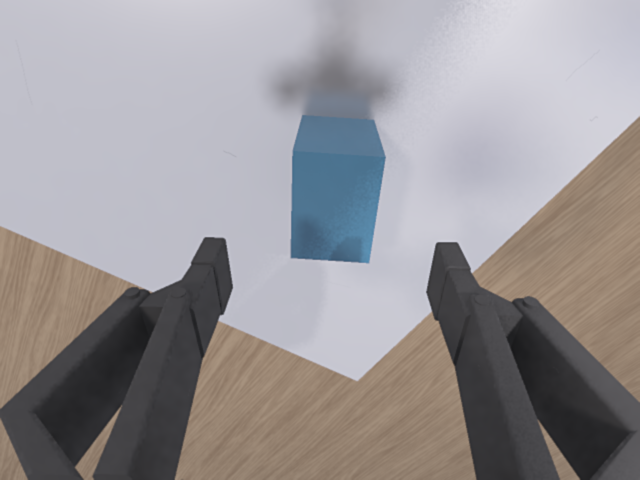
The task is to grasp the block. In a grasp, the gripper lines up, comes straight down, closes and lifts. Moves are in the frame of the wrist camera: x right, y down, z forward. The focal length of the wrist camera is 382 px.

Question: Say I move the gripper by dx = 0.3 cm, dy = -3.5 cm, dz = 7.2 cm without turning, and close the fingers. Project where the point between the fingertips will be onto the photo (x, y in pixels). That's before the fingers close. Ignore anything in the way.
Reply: (331, 199)

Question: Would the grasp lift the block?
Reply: Yes.
